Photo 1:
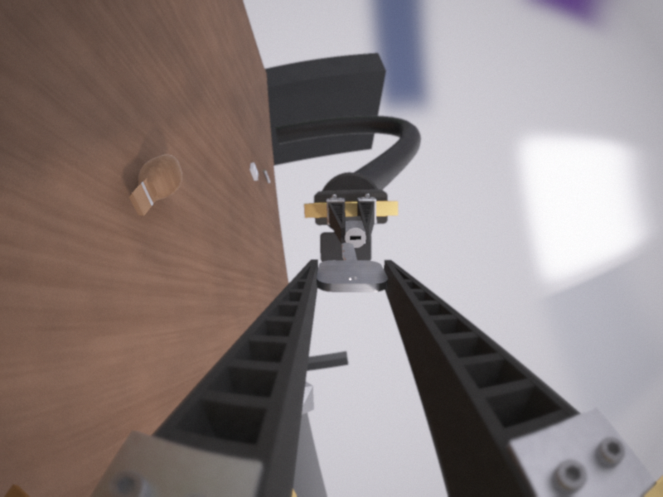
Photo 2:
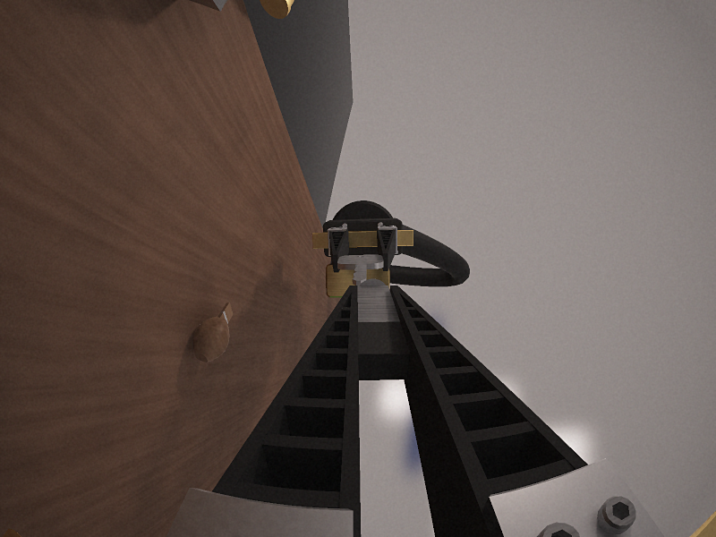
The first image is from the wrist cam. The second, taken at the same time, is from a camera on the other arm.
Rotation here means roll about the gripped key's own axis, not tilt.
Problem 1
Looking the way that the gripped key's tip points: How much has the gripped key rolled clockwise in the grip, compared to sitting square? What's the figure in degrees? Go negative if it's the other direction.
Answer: 0.0
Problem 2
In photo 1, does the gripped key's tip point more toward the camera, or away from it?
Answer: Away
